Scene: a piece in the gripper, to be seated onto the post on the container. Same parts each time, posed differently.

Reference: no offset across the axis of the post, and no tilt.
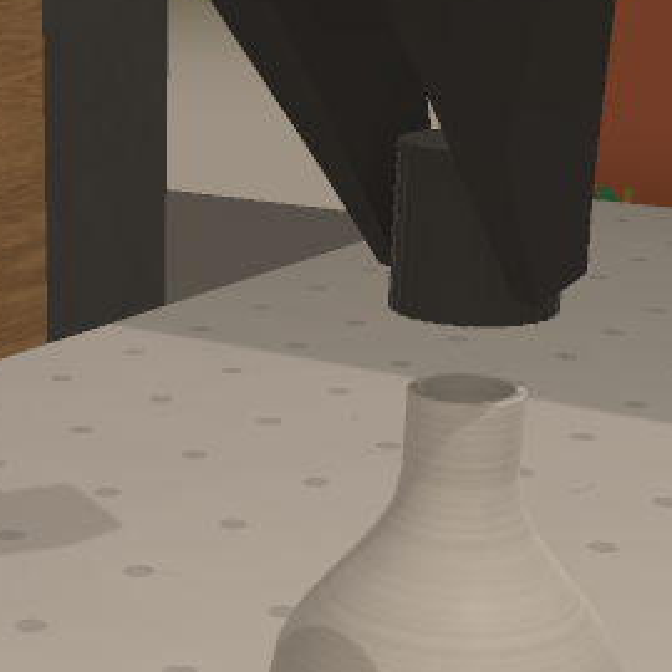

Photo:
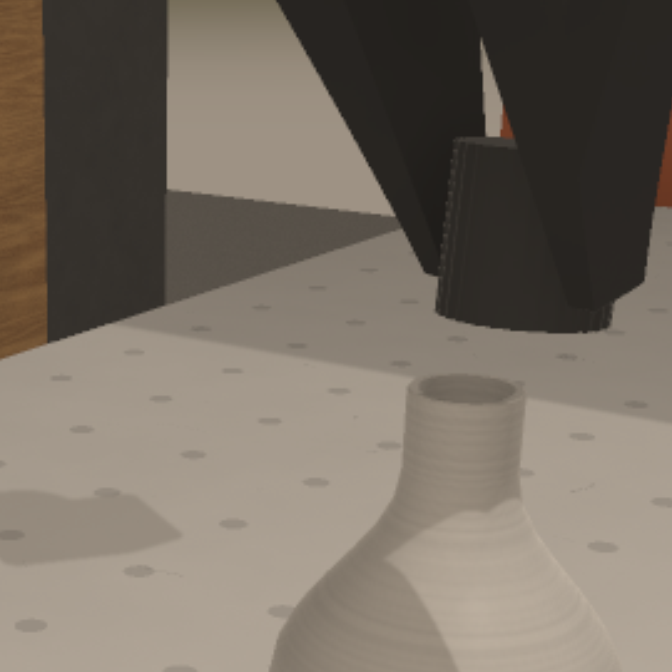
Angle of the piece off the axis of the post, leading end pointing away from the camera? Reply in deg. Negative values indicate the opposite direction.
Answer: -5
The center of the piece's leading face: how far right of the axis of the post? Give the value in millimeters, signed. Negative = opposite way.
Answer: 6.3
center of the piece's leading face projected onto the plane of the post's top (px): (514, 400)

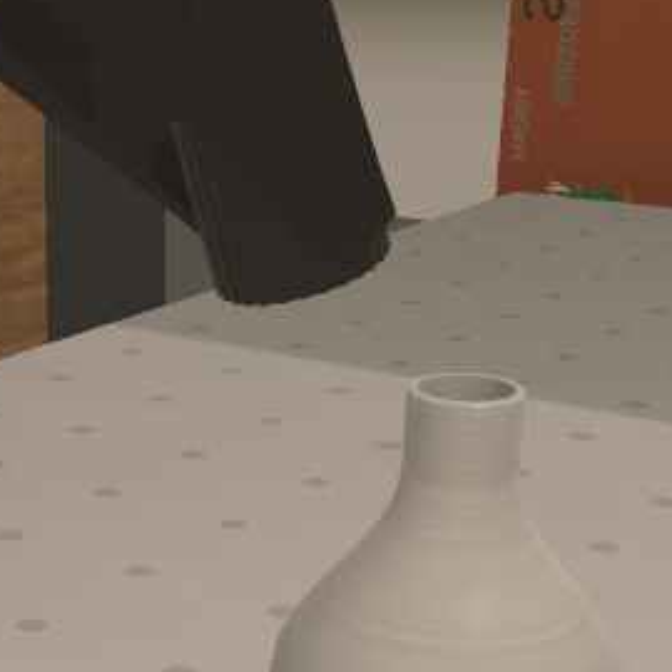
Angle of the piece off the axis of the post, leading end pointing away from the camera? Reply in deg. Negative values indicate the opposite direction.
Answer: 9
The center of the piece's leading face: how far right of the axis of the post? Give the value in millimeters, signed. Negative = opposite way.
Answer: -21.7
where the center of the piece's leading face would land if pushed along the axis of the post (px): (296, 416)

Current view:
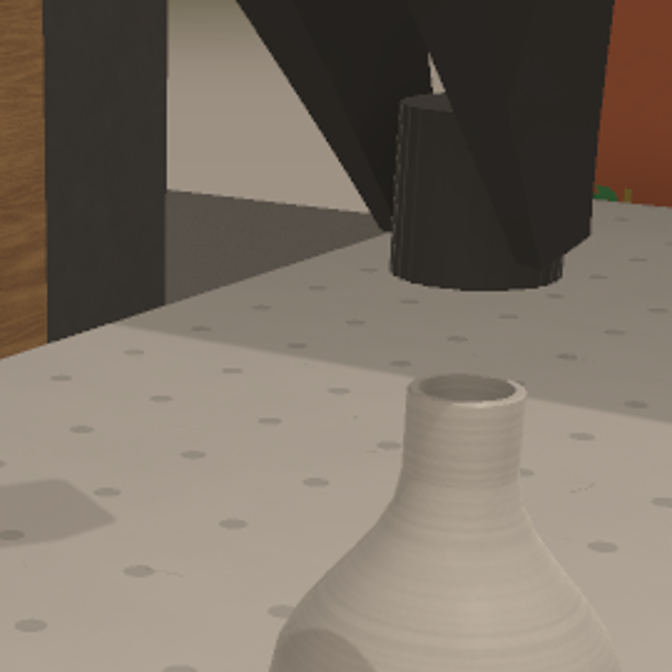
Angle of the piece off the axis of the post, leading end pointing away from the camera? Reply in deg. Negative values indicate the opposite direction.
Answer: 0
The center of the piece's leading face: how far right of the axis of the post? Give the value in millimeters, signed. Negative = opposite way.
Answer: -0.1
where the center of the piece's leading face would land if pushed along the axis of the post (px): (465, 388)

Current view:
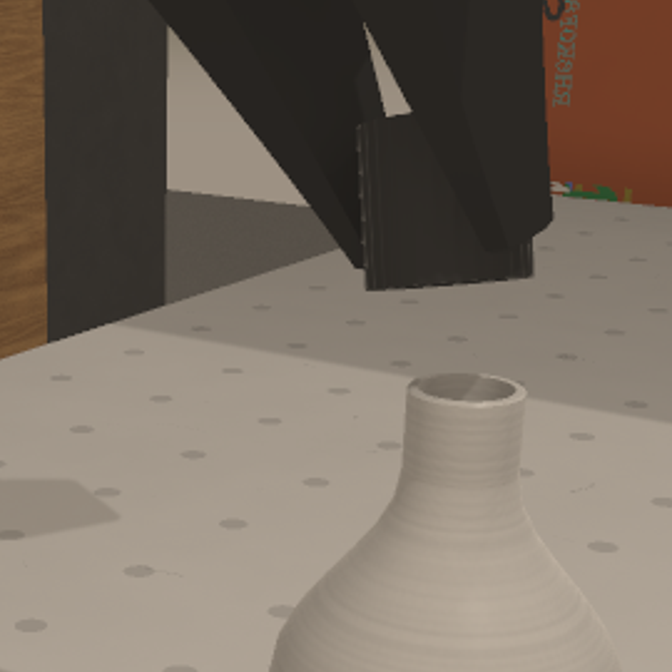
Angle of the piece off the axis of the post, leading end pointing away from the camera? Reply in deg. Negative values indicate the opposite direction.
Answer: -14
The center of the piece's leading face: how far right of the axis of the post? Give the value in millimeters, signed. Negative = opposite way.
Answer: -3.3
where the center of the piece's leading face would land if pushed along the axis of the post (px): (442, 379)
